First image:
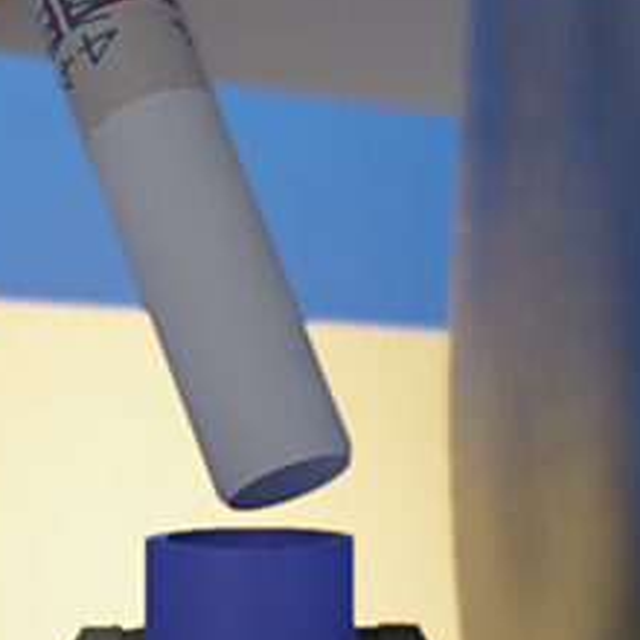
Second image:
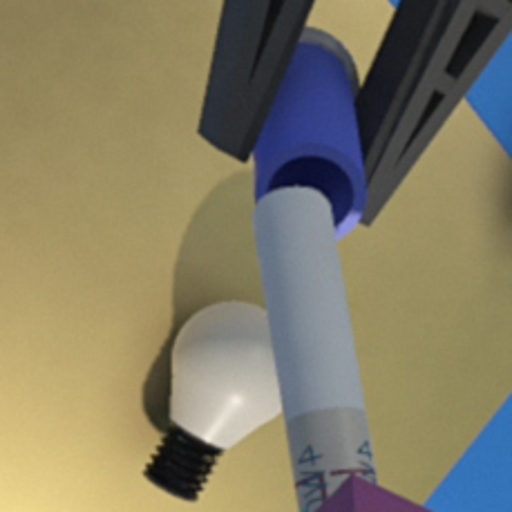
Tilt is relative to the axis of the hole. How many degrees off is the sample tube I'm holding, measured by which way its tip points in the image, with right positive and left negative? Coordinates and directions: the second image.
-5°
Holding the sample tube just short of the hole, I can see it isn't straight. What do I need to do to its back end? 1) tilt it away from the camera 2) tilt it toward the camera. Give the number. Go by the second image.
2
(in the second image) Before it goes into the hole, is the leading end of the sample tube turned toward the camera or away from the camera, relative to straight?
toward
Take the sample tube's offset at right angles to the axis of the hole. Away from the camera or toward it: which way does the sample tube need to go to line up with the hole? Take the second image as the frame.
away
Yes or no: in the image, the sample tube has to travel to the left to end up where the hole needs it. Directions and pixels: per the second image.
No
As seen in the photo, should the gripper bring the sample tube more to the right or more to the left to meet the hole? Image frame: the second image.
It should bring it more to the right.
